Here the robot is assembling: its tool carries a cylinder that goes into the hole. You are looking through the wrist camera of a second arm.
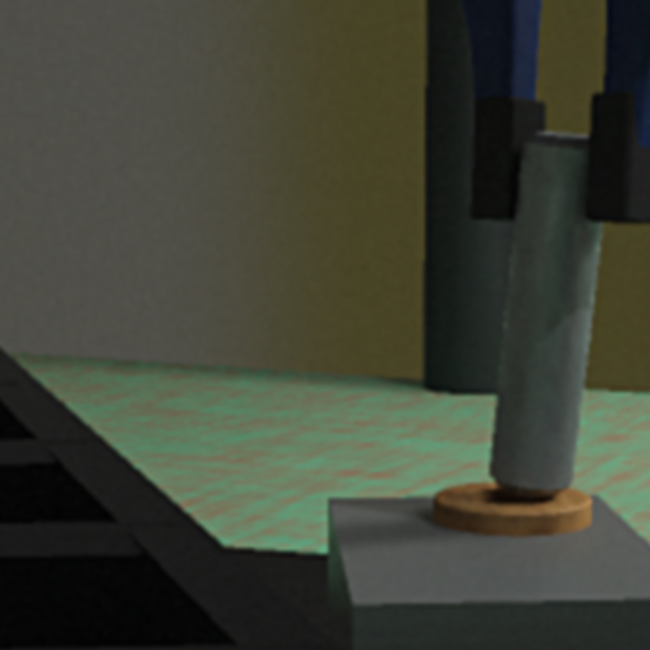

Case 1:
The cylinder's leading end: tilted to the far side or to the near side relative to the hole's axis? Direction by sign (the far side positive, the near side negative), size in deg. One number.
4
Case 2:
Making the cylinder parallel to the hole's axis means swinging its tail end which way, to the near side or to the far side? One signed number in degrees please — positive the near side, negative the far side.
-4
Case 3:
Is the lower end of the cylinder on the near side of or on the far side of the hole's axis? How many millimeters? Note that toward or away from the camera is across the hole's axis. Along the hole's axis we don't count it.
Unclear from this view: somewhere between 3.0 mm to the near side and 10.0 mm to the far side. I'd look again from closer, or from another side.
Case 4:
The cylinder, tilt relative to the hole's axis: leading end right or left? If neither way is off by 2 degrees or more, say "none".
Left
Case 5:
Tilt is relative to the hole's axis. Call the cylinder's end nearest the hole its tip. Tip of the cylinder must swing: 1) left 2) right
2
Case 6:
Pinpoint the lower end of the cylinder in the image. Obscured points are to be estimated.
(529, 487)
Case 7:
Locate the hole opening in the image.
(512, 496)
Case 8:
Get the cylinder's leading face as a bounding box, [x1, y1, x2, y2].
[497, 478, 561, 496]
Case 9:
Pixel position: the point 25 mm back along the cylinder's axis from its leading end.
(543, 363)
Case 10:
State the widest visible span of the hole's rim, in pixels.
87 px
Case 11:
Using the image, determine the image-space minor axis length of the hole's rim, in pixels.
17 px
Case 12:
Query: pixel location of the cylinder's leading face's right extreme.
(561, 491)
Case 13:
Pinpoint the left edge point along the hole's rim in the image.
(468, 495)
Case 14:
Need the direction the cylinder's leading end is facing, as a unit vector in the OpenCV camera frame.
[-0.09, 0.98, 0.16]
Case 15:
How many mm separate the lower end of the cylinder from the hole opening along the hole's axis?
2.1 mm
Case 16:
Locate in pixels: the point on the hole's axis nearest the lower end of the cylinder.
(512, 485)
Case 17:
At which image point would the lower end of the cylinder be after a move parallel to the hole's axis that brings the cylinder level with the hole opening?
(529, 497)
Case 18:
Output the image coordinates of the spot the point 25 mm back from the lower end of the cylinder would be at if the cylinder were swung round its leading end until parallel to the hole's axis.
(530, 361)
